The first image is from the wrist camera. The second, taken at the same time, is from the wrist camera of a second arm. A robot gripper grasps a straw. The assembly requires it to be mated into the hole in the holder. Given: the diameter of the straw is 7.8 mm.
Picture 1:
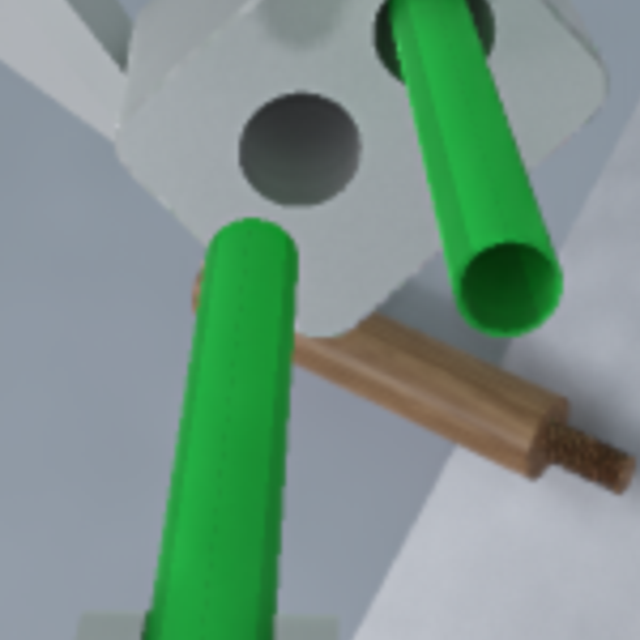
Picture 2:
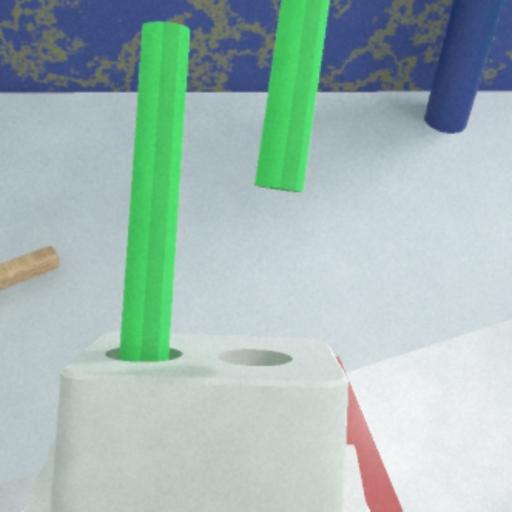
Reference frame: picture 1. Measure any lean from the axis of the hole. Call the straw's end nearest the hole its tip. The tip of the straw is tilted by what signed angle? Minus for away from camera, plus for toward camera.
+4°
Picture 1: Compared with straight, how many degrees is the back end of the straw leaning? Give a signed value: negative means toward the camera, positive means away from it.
+4°
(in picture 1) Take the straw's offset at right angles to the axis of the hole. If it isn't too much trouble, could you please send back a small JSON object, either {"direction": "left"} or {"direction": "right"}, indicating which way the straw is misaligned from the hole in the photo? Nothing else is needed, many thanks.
{"direction": "left"}
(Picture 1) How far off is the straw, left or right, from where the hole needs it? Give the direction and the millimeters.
4.7 mm left
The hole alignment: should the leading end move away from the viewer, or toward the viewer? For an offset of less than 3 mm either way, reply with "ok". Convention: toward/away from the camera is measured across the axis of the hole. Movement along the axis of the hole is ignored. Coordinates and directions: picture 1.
ok
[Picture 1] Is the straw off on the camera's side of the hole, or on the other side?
the camera's side
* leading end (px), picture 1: (252, 259)
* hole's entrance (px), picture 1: (300, 150)
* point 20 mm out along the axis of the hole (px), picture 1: (306, 240)
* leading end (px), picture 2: (278, 188)
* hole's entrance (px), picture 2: (255, 357)
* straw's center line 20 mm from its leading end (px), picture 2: (295, 67)
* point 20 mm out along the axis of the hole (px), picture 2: (261, 233)
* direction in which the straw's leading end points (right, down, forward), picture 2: [-0.14, 0.98, -0.11]
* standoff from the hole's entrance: 27.4 mm
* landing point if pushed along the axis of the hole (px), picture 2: (269, 364)
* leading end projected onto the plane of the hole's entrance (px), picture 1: (251, 133)
